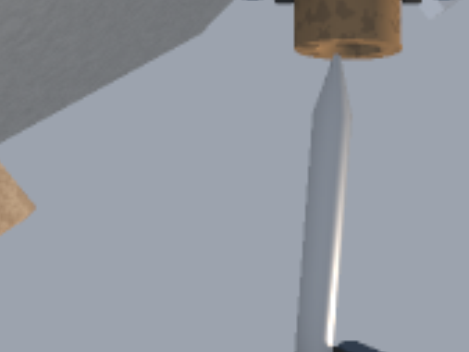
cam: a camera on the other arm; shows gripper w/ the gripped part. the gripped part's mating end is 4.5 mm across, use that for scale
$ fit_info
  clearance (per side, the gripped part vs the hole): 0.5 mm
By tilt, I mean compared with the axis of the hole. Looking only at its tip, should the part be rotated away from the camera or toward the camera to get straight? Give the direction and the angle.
Away from the camera, 14°

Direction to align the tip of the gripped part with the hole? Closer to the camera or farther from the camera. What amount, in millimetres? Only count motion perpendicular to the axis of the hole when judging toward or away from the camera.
farther, 1 mm

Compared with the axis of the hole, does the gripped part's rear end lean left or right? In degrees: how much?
left, 5°

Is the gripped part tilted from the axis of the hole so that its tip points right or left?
right

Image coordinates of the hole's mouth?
(348,50)

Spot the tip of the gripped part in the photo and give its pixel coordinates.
(337,54)

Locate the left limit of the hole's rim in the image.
(324,50)

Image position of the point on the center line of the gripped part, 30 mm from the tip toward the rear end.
(317,309)

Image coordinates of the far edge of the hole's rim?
(348,54)

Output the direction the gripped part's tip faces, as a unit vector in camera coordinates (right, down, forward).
[0.08, -0.98, -0.16]

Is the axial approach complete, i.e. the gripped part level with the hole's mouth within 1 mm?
yes

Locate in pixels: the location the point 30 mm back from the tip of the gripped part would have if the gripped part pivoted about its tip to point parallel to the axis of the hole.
(336,323)

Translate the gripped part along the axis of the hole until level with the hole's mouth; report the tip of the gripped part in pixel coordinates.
(337,48)
